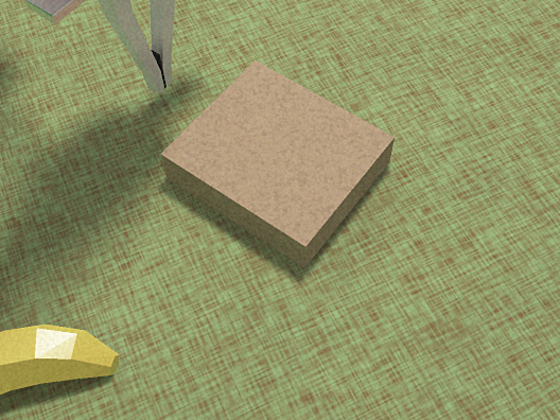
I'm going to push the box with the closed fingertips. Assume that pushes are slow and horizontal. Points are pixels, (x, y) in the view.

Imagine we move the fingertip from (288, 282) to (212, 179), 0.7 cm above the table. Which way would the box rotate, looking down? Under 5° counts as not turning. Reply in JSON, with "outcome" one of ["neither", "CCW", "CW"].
{"outcome": "CW"}
